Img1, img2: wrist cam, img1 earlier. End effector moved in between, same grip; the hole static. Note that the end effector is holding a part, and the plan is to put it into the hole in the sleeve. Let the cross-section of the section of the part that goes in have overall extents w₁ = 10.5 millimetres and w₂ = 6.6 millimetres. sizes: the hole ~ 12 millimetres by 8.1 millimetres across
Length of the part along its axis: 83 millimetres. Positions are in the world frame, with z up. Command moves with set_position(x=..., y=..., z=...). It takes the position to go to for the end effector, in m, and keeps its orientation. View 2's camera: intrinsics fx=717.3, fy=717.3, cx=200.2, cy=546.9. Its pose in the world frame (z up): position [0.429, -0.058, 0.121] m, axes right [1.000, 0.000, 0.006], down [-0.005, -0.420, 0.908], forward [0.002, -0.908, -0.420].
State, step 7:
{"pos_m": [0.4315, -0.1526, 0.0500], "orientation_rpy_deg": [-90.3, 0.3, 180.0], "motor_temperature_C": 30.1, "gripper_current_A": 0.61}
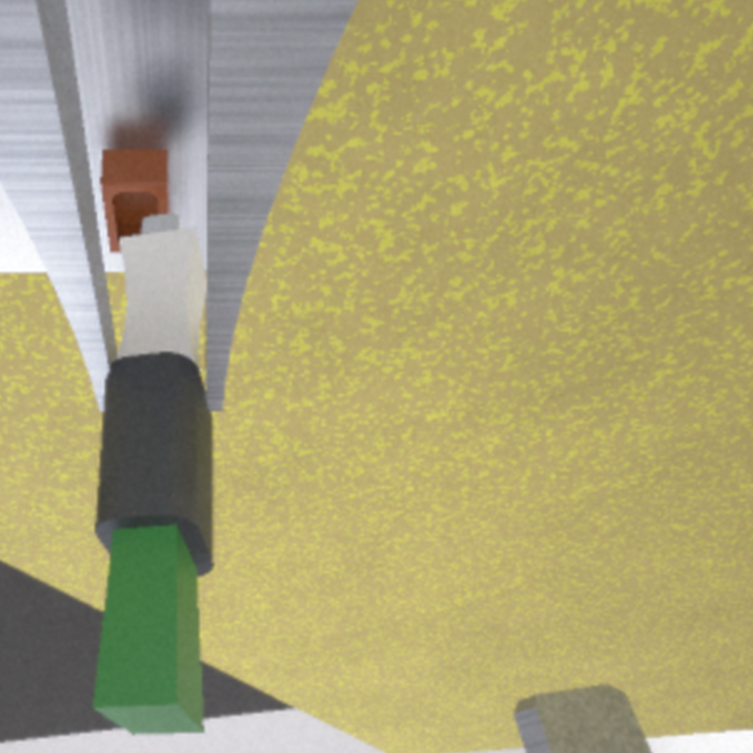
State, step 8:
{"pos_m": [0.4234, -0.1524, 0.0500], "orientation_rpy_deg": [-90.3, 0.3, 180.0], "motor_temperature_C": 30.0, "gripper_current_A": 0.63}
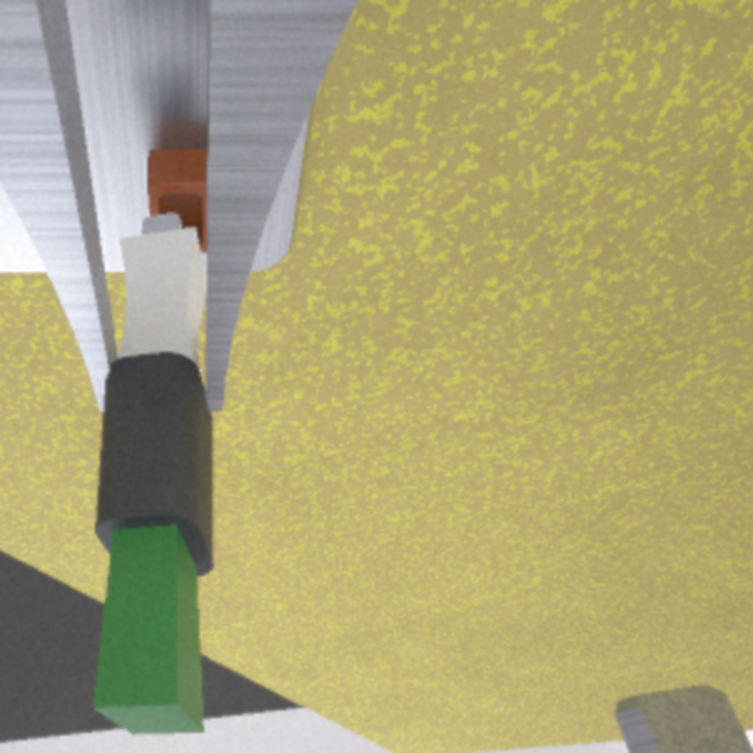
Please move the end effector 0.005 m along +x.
set_position(x=0.4284, y=-0.1524, z=0.0500)
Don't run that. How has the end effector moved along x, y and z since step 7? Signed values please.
[-0.0081, 0.0002, 0.0000]
